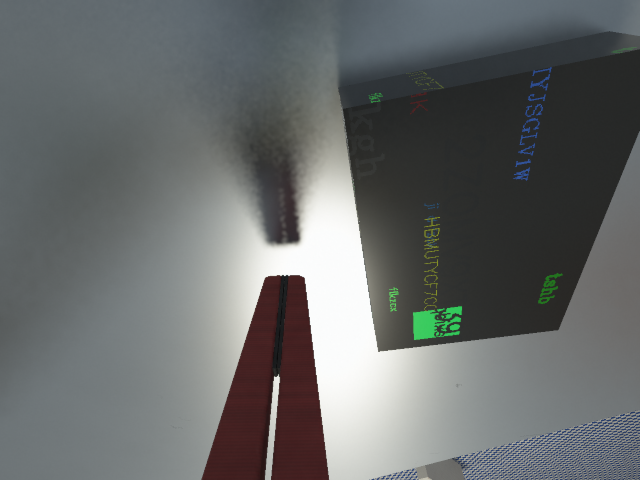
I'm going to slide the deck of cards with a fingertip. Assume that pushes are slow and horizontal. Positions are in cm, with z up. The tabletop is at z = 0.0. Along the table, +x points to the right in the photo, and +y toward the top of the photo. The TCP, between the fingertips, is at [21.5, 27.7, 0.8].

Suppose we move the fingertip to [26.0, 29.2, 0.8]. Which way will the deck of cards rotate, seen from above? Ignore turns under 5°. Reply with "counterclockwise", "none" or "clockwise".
none
